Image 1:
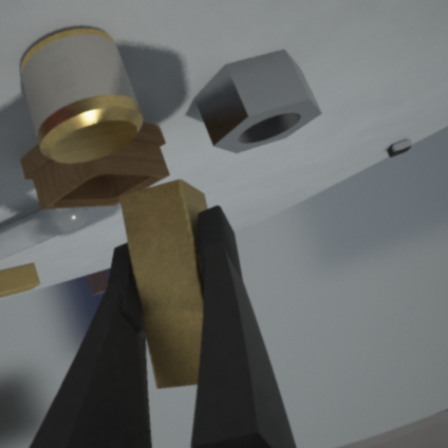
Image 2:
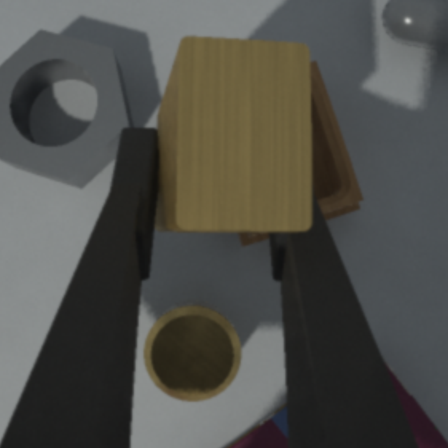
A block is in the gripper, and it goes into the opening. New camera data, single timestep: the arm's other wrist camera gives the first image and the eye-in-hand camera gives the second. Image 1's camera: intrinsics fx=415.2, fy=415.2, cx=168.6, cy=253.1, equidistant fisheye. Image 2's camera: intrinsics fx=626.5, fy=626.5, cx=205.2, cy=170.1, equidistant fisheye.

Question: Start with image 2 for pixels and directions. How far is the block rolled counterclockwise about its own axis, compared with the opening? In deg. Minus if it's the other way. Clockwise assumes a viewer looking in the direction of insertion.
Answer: -18

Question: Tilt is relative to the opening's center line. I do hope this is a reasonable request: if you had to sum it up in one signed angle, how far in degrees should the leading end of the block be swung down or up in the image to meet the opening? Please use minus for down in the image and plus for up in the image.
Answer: -2°

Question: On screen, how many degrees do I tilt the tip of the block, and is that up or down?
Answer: 2°, down

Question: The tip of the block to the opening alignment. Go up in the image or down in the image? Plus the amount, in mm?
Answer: Up, 8.9 mm

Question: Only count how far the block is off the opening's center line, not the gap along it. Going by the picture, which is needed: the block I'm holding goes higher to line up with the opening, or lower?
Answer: higher

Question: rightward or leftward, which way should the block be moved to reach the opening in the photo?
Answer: rightward

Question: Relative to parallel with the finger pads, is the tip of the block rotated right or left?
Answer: Left

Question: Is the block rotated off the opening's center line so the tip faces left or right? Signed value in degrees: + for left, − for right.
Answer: 7

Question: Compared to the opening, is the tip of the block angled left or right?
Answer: Left.
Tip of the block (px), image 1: [165, 195]
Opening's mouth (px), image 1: [107, 191]
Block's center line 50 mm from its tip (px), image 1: [194, 346]
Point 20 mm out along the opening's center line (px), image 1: [123, 241]
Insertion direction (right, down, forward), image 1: [-0.32, -0.94, 0.09]
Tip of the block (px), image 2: [197, 172]
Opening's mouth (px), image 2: [285, 145]
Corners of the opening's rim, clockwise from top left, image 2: [224, 100], [307, 76], [346, 190], [261, 217]
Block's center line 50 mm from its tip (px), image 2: [235, 141]
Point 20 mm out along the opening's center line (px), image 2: [296, 129]
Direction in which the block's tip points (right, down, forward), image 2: [-0.13, 0.10, 0.99]
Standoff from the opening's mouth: 12.2 mm
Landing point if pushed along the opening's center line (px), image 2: [198, 178]
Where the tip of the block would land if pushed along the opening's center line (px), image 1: [153, 161]

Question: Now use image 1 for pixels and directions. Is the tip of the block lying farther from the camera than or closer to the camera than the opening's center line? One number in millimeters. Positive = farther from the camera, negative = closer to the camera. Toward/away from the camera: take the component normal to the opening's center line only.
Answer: -16.3

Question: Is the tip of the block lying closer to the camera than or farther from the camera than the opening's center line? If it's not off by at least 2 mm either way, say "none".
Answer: Closer
